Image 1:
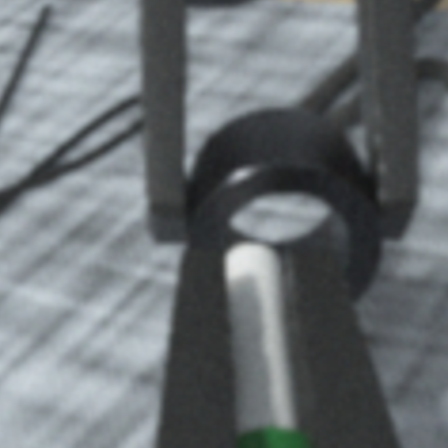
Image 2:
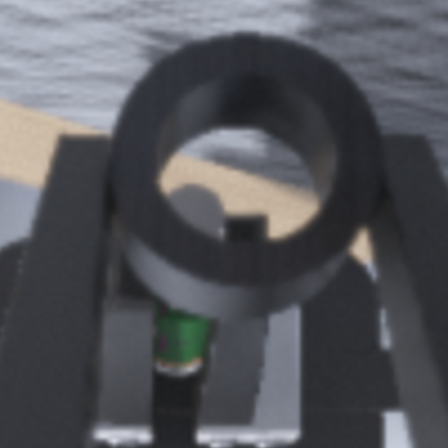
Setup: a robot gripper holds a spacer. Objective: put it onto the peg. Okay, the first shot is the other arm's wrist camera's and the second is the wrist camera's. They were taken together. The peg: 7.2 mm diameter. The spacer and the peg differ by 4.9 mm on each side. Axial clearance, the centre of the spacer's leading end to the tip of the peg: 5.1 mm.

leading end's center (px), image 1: [285, 252]
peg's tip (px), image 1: [251, 269]
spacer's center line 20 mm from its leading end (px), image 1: [276, 189]
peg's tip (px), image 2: [191, 215]
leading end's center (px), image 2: [236, 203]
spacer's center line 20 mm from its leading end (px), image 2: [246, 158]
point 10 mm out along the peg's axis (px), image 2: [194, 194]
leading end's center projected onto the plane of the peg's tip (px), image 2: [234, 214]
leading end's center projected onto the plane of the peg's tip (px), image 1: [287, 269]
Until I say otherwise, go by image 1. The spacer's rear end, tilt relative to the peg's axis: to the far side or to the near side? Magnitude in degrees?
0 deg
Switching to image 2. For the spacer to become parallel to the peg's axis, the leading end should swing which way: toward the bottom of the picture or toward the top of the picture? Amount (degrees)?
0 deg
